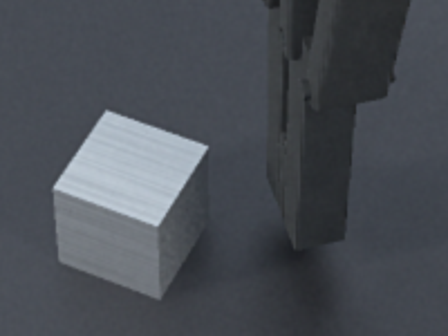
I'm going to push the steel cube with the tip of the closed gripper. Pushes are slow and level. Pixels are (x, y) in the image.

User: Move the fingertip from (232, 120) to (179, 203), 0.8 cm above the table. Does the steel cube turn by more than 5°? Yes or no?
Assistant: Yes
